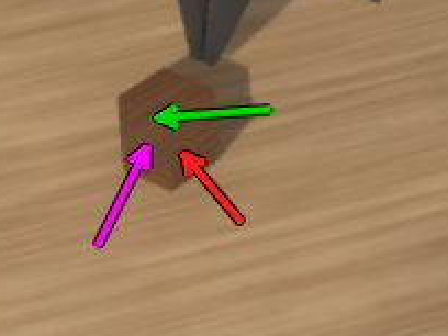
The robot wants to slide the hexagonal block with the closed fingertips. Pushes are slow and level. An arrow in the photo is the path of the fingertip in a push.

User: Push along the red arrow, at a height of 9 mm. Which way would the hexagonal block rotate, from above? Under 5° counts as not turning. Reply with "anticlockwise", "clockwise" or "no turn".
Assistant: no turn
